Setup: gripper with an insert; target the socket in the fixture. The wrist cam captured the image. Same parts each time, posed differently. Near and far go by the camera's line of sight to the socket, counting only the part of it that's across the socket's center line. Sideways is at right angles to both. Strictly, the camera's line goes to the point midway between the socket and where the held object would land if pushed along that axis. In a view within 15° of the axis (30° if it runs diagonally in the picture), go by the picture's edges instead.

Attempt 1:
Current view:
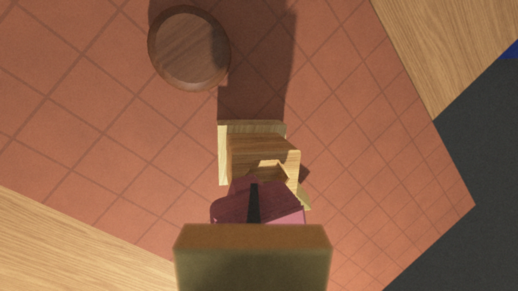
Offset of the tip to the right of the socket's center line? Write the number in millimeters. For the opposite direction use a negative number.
-17.1
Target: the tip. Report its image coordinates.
x=245, y=191

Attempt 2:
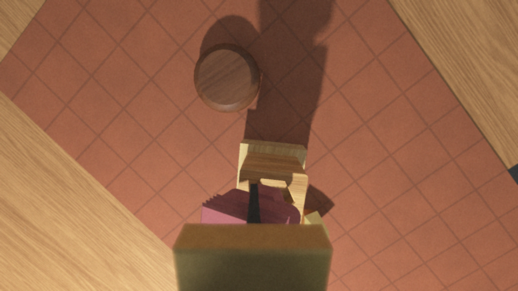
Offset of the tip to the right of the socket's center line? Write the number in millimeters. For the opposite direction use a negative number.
-2.2
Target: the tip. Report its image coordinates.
x=267, y=202

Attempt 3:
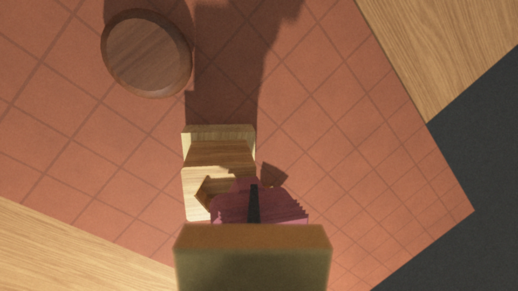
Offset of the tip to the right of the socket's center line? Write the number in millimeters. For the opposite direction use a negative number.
+17.9
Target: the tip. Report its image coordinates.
x=245, y=193

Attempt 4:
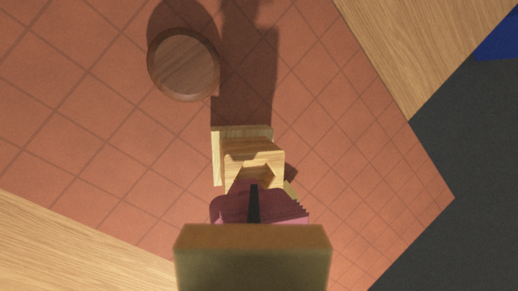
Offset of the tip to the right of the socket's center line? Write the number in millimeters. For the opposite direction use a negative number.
-13.3
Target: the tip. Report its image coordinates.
x=244, y=194

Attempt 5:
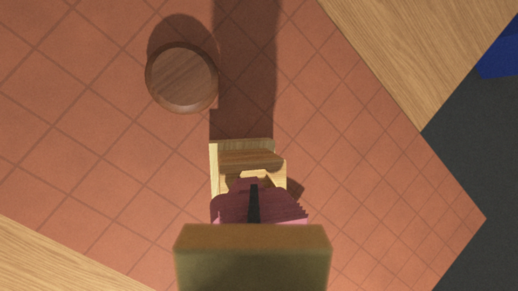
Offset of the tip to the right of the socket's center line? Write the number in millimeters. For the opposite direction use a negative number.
-6.7
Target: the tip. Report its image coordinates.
x=245, y=193

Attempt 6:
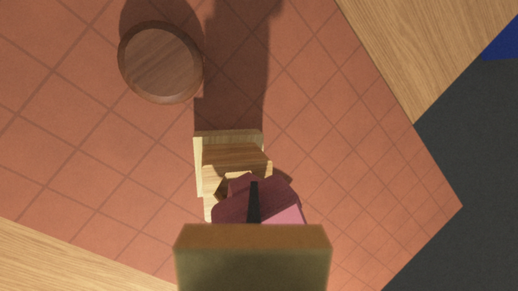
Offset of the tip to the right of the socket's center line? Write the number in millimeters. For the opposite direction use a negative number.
+5.1
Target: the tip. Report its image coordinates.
x=245, y=190

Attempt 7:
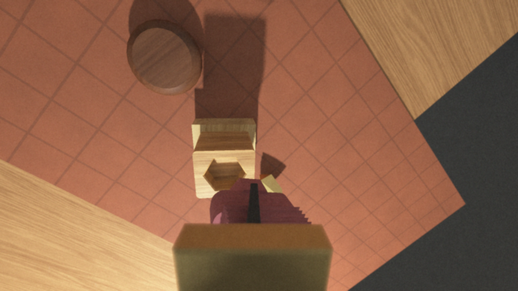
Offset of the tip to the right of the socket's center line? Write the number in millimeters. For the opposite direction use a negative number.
+15.1
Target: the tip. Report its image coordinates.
x=245, y=194

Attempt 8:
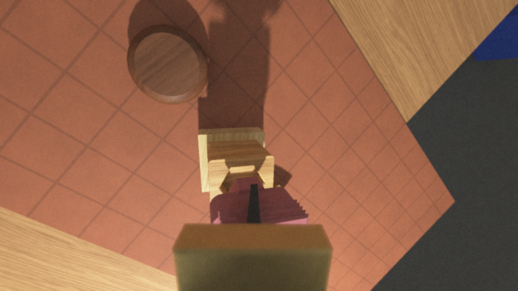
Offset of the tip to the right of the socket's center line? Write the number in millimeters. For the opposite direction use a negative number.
0.0
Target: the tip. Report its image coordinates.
x=245, y=193
